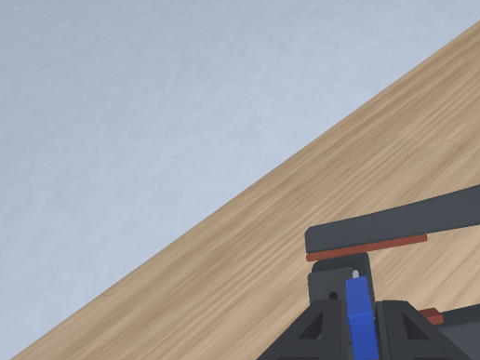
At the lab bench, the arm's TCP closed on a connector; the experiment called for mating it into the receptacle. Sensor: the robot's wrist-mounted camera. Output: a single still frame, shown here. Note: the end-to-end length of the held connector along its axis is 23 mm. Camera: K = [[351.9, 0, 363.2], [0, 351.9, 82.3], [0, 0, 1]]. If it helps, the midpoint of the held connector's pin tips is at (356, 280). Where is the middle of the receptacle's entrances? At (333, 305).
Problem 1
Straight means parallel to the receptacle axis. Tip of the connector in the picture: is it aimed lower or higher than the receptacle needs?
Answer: higher
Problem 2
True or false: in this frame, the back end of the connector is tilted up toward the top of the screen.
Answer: False
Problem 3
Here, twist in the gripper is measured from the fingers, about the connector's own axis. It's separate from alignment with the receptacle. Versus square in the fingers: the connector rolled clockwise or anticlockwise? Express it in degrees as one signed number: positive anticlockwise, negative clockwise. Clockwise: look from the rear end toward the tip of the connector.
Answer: +13
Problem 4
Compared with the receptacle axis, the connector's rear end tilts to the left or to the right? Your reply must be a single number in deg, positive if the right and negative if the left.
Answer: +10
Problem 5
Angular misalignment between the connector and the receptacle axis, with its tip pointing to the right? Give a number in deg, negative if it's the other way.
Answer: -10
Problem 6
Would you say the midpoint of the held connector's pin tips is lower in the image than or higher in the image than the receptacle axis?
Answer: Higher
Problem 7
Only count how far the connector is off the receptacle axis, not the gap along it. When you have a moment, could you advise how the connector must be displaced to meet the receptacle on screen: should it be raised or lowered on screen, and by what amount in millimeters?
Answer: Lowered, 5.4 mm
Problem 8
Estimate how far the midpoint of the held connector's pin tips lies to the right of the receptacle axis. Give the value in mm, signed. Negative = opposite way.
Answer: +5.5
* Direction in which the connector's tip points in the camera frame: [-0.07, 0.12, 0.99]
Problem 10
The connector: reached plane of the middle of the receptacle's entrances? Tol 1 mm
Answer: Yes
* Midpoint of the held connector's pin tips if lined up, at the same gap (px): (333, 306)
